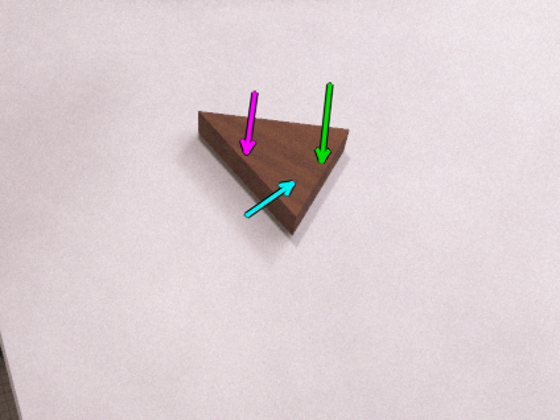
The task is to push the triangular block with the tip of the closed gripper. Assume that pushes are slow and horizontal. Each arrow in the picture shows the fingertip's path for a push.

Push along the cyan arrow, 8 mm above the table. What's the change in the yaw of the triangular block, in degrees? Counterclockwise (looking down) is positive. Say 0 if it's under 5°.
36
